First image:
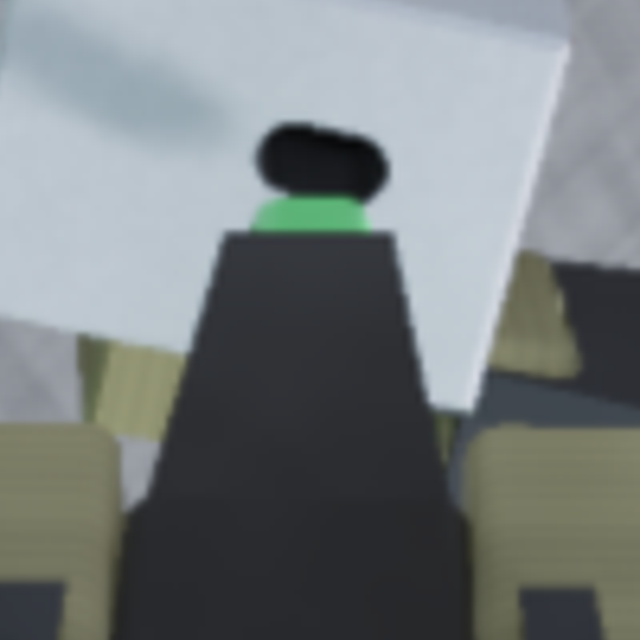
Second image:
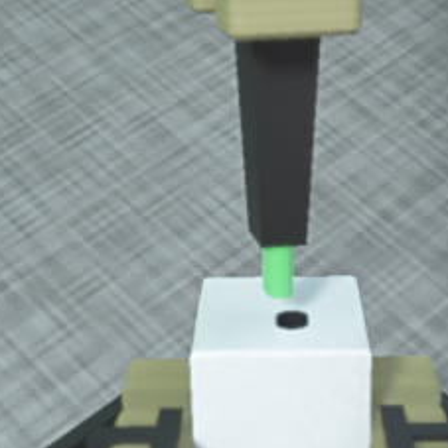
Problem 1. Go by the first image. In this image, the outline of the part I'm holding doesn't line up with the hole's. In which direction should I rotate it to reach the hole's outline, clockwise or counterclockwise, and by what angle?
Clockwise, 12°.

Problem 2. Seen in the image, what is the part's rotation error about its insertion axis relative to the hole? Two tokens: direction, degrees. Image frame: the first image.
anticlockwise 12

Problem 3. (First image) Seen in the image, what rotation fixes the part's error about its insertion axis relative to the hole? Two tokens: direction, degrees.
clockwise 12

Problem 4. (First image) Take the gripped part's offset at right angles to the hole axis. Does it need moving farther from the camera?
No.

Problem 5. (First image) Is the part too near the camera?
No
